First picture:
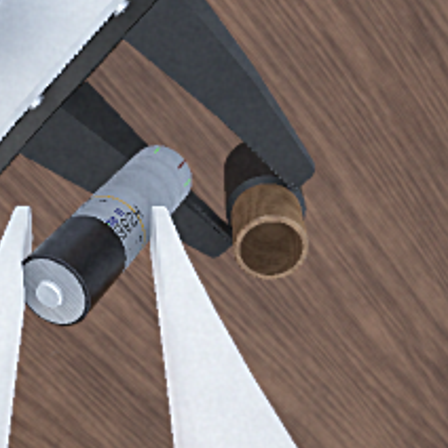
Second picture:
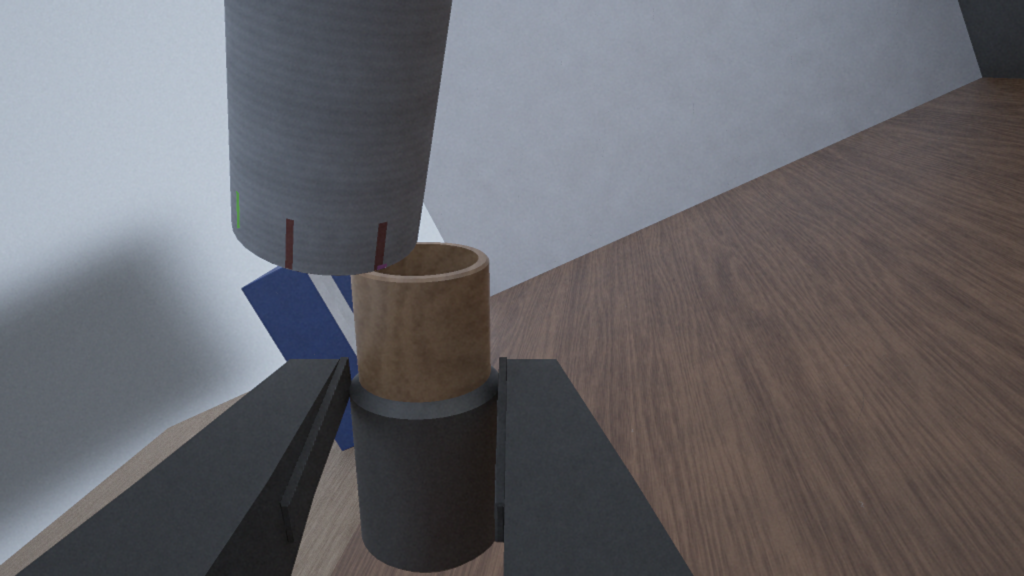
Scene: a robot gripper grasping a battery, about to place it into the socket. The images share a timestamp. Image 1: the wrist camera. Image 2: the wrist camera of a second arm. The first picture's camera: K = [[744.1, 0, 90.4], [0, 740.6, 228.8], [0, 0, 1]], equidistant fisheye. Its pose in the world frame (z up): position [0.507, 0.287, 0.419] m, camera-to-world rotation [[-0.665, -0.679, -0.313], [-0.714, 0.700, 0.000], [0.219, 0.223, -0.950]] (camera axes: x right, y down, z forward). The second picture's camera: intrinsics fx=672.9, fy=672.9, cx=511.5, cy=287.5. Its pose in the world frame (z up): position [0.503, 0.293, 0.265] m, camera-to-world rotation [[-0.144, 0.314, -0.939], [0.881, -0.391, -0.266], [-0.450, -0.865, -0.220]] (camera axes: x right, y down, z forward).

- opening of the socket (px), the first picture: [271, 248]
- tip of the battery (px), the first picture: [161, 174]
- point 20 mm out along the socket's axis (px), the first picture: [277, 295]
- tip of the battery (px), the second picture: [328, 228]
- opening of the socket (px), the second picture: [420, 258]
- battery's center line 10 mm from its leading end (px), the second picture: [335, 108]
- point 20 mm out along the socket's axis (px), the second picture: [413, 112]
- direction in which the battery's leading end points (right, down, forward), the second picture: [-0.20, 0.81, 0.55]
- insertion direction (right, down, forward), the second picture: [0.00, 0.95, 0.32]
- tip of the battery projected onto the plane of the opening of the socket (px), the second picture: [341, 382]
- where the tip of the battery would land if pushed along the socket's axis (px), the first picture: [164, 148]
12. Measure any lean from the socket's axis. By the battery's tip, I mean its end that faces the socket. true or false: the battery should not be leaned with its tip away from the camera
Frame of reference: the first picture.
true
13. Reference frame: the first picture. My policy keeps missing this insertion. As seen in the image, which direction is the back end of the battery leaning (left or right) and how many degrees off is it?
Left, 19 degrees
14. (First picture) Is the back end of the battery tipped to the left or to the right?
left
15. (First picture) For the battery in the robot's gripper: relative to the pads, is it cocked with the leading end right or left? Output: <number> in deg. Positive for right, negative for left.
27
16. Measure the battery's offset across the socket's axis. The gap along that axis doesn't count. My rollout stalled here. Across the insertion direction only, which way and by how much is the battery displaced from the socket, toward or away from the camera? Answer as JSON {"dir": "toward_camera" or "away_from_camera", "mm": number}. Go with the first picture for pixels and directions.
{"dir": "toward_camera", "mm": 29.4}
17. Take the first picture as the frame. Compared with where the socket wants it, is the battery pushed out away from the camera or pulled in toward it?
Pulled in
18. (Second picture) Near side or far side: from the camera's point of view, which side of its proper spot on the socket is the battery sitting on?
Near side
